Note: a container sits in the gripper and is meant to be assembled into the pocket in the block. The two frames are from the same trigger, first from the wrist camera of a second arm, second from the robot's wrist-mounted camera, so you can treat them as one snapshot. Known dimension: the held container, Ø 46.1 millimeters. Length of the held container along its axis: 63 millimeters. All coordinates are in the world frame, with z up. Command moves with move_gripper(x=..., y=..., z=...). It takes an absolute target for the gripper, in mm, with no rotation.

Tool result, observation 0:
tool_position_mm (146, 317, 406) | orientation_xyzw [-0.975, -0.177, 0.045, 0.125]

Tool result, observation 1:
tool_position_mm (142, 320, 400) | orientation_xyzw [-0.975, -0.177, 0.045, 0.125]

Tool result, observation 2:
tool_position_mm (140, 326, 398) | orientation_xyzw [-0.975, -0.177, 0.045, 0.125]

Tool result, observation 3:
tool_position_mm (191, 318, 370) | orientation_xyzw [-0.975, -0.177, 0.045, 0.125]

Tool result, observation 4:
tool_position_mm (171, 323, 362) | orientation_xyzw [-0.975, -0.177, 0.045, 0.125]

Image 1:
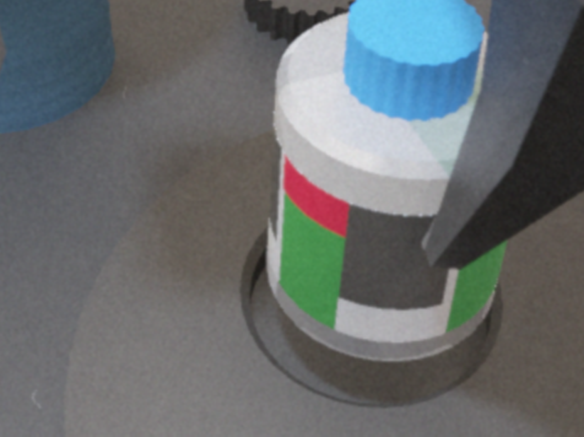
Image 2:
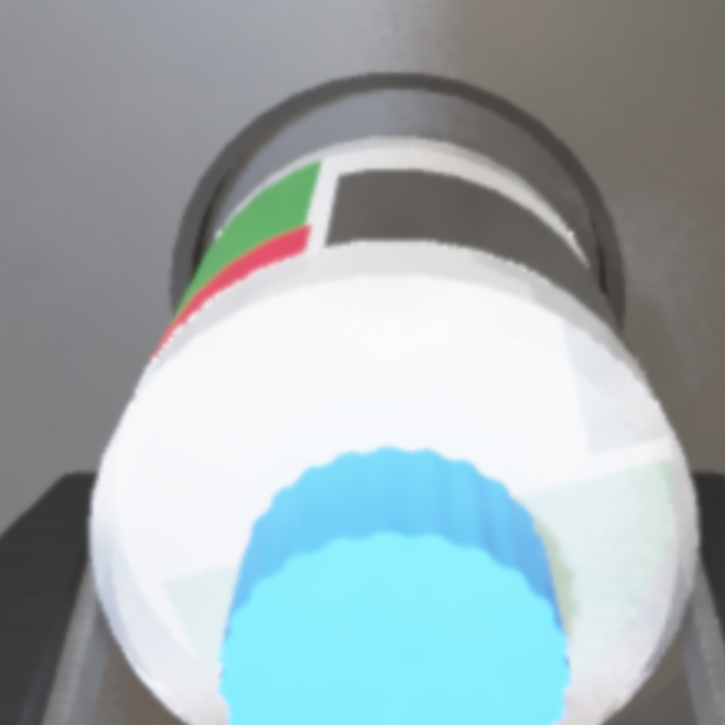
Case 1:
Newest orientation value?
[-0.975, -0.177, 0.045, 0.125]
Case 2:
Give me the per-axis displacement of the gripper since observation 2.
(31, -3, -36)
